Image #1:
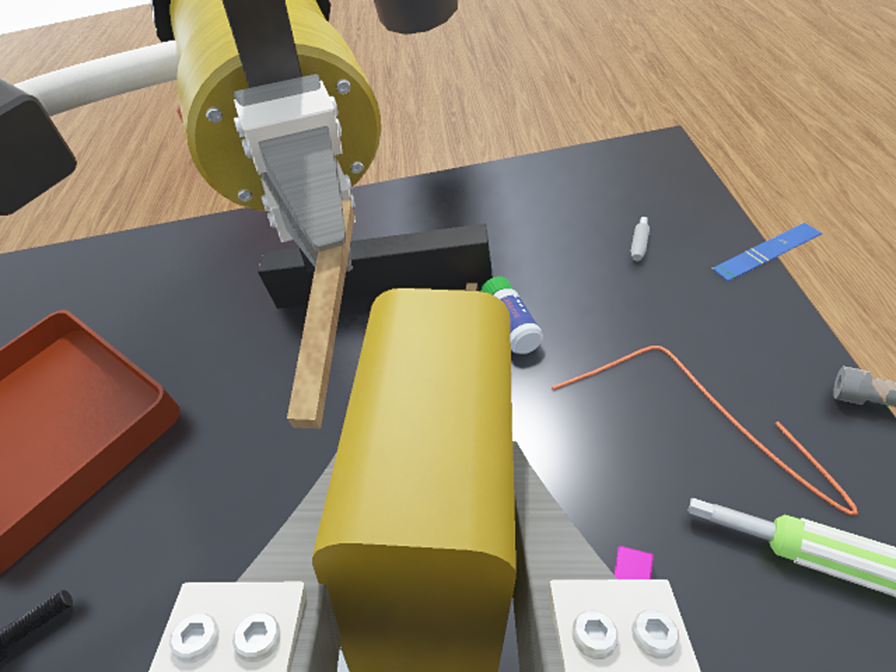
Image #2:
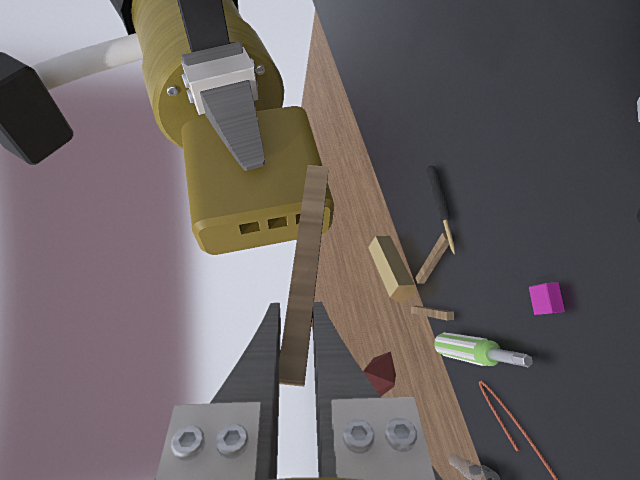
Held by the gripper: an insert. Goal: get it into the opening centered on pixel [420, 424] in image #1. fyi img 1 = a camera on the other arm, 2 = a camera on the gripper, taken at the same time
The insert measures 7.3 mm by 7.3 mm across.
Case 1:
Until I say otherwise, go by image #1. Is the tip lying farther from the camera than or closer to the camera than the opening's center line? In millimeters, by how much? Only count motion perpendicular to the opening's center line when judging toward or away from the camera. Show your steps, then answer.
Image #1: tip at (304, 423), opening at (420, 424)
Image #2: tip at (317, 172), opening at (305, 218)
Let g be the gap along the axis, d the offset away from image #1's camera, and s the offset to the right in image #1
s ≈ -29.4 mm
In image #1 it looks -3.4 mm out along the axis: 0.79 g - 0.61 d - 0.08 s = -3.4
In image #2 it looks 8.4 mm across the axis (right is positive): 1.0 d + 0.09 s = 8.4
Solving: g = 1.2 mm, d = 11.0 mm
So: 11.0 mm farther
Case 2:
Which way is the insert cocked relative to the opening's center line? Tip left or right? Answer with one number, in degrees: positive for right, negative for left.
5
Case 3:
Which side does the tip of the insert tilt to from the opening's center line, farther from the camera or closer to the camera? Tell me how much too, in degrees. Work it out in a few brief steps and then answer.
Tip at (304, 423)
50 mm back along its center line: (331, 266)
If it were straight, that would be at (341, 301)
The difference has a component of 38.7 px closer to the camera
At about 2.43 px/mm, that's 38.7 / 2.43 = 15.9 mm
Its rear end leans asin(15.9 / 50) = 19° that way, so its tip points farther from the camera
So: 19° farther
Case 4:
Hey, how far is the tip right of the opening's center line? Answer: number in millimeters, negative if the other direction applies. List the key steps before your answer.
Tip at (304, 423), opening at (420, 424)
Gap along the axis ≈ 1.3 mm
Pushed straight in, it lands at (303, 427)
Its miss has a component of 114.5 px left
Scale that way ≈ 3.89 px/mm
Offset = 114.5 / 3.89 = 29.4 mm
So: -29.4
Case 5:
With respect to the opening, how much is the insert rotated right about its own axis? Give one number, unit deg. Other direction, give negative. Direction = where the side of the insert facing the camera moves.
1
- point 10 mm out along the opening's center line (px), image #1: (424, 394)
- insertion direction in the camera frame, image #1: [-0.06, 0.69, -0.72]
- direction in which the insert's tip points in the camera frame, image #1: [-0.05, 0.89, -0.46]
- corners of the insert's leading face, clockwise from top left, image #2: (307, 164), (328, 166), (327, 179), (307, 177)
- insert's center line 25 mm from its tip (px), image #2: (310, 232)
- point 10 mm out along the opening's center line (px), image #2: (310, 238)
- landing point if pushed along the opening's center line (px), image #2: (317, 169)
